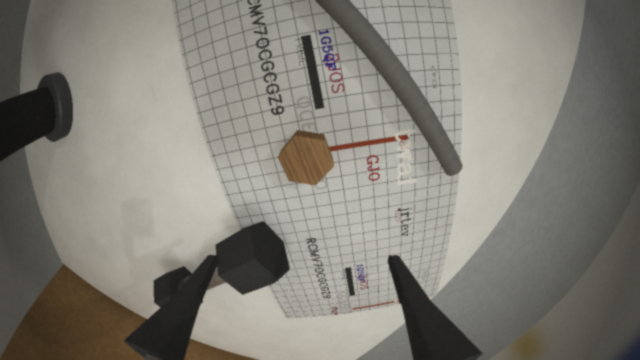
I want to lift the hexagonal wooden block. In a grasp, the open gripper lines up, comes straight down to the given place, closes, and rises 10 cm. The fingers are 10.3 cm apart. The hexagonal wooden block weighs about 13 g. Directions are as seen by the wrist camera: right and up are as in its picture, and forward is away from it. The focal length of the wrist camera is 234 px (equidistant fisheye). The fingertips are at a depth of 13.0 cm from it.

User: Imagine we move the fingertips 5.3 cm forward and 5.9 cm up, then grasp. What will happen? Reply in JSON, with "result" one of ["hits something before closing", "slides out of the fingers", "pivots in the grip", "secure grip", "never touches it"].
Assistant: {"result": "secure grip"}
